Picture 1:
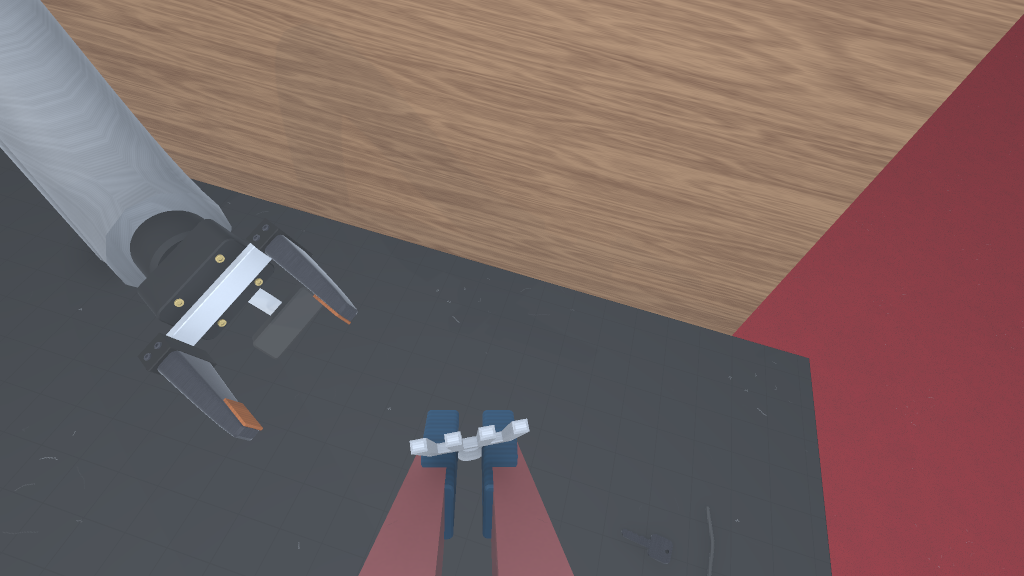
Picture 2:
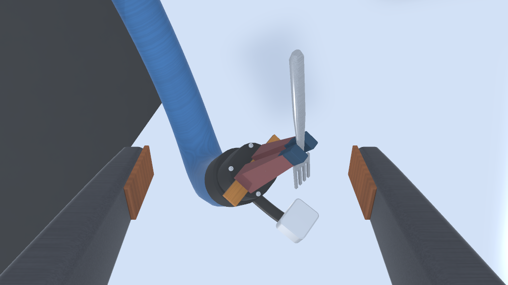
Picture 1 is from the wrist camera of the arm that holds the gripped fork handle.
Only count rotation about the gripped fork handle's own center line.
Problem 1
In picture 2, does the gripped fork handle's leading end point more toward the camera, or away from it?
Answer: toward
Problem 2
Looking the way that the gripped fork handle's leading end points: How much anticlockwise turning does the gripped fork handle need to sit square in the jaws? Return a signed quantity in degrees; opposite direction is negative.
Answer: -10.5
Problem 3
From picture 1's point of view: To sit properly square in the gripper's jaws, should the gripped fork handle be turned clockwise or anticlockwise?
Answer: clockwise
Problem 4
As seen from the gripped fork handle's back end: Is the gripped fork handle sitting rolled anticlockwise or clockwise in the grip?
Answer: anticlockwise
